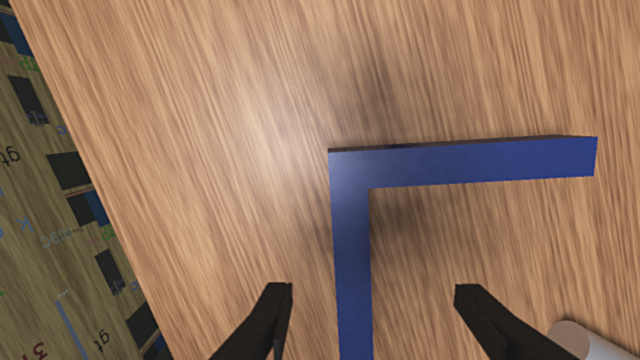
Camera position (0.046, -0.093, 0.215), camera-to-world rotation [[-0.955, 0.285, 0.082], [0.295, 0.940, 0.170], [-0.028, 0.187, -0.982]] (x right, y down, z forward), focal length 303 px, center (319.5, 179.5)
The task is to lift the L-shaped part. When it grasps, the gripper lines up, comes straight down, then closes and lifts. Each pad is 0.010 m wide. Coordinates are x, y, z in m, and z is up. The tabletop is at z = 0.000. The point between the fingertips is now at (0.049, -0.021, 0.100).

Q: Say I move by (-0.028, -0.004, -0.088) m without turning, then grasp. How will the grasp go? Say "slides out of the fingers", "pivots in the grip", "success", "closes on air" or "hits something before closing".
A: hits something before closing

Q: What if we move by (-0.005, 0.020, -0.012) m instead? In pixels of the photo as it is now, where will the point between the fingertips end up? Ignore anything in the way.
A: (391, 315)

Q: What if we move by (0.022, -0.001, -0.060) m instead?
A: (323, 247)

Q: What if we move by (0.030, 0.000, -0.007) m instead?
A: (304, 302)

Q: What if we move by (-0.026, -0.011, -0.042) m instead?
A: (403, 219)

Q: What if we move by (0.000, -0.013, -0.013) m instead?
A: (361, 253)

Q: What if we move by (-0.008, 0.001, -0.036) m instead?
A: (377, 253)

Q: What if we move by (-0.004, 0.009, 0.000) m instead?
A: (387, 311)
